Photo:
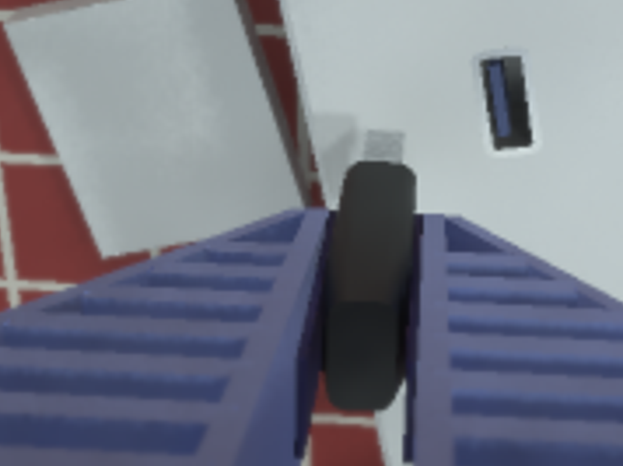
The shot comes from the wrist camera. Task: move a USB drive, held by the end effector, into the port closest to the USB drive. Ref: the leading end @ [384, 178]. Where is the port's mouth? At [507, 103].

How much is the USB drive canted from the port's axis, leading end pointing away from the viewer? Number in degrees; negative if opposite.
9
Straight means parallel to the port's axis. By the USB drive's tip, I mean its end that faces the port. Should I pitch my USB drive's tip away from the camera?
No.
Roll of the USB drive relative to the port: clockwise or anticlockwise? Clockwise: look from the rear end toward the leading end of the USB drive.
clockwise
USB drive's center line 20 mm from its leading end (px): [374, 253]
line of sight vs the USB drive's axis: 22°
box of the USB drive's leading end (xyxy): [364, 129, 405, 226]
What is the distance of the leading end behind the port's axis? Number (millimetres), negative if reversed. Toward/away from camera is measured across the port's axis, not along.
7.3
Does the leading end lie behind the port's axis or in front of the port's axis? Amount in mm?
behind, 7.3 mm
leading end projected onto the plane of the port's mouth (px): [388, 148]
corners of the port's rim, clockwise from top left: [479, 59], [521, 54], [533, 146], [493, 150]
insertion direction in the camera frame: [0.06, -0.44, 0.89]
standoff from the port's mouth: 6.9 mm
